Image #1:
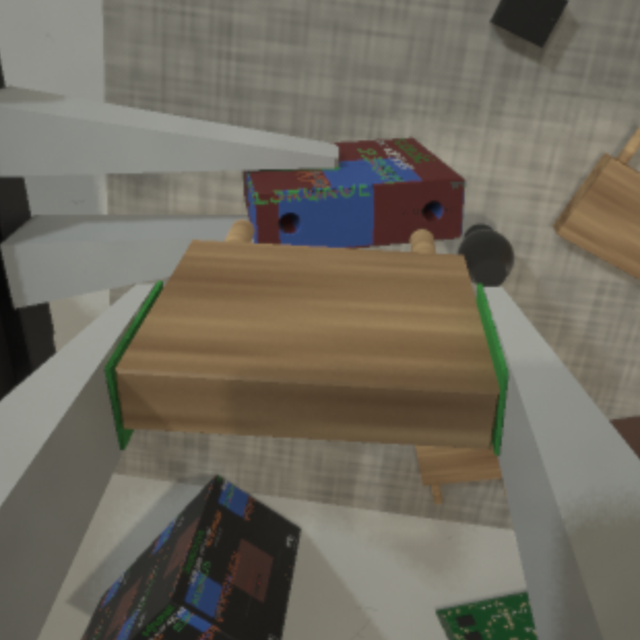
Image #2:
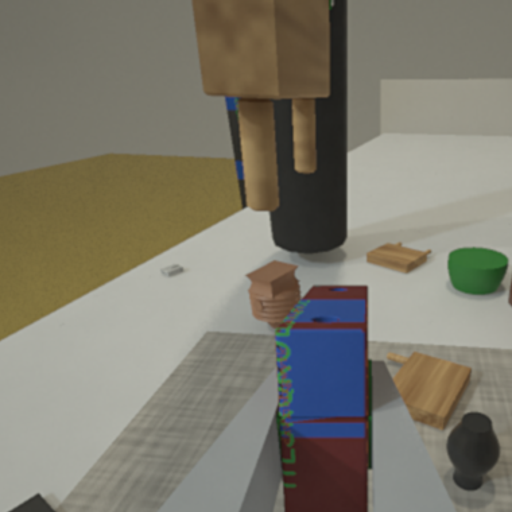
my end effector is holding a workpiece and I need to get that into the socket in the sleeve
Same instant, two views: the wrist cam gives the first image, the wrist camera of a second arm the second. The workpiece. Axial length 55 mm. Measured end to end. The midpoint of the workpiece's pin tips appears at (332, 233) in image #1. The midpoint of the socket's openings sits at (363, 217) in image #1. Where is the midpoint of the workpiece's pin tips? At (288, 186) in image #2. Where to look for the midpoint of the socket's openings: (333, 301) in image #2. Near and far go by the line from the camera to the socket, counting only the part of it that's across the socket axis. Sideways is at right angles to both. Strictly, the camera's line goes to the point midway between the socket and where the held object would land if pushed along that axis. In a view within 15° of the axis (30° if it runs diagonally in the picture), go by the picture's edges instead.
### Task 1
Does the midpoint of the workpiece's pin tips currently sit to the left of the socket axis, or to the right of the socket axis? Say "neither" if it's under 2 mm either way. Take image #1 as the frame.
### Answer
Left
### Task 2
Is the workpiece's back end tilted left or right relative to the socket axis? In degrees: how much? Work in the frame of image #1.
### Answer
14 degrees left
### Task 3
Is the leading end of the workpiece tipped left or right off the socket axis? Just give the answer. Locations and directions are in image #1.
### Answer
Right
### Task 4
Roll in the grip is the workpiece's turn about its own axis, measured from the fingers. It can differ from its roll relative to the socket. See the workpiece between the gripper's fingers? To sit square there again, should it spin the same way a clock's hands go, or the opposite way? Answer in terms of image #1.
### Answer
It should spin the opposite way to a clock's hands, by 3°.
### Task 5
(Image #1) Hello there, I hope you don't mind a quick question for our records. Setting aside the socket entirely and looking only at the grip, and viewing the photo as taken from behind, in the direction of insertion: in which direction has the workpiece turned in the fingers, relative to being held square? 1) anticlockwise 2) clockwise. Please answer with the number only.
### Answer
2
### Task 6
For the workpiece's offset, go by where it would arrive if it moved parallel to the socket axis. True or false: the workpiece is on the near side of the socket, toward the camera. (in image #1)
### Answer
True
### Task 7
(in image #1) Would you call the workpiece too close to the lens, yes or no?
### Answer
Yes
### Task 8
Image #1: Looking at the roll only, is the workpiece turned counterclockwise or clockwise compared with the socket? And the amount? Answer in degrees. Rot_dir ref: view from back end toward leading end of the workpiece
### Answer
3 degrees clockwise
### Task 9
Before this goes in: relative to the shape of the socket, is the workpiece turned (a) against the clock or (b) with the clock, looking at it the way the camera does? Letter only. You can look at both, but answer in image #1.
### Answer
b
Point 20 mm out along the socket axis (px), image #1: (384, 249)
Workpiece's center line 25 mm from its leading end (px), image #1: (323, 295)
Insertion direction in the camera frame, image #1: [-0.23, -0.36, 0.90]
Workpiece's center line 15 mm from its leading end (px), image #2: (284, 101)
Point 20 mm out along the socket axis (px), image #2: (331, 216)
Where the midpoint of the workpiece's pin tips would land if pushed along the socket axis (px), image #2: (293, 313)
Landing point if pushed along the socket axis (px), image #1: (311, 194)
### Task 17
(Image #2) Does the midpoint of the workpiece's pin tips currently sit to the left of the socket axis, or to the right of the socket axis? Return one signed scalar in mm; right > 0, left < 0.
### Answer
-8.9
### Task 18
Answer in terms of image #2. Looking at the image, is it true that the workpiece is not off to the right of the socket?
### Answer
Yes
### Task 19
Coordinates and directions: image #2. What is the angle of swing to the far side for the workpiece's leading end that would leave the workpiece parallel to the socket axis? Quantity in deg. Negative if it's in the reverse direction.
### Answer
-15
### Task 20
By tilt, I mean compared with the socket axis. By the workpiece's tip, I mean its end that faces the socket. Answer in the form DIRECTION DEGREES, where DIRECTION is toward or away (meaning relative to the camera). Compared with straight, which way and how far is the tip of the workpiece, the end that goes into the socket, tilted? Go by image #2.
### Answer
away 15
